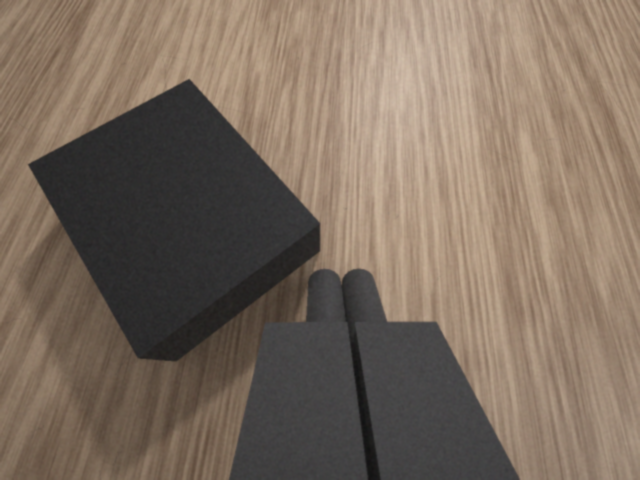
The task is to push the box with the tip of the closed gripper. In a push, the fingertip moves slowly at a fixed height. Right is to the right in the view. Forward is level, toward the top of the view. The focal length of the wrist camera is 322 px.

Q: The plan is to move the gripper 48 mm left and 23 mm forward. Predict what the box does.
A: It slides along with almost no turn.

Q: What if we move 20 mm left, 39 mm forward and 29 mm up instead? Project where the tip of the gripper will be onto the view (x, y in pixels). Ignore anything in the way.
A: (289, 166)

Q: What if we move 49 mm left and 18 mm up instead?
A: (209, 276)

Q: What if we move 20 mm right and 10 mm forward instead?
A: (388, 265)

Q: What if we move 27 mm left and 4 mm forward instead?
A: (275, 279)
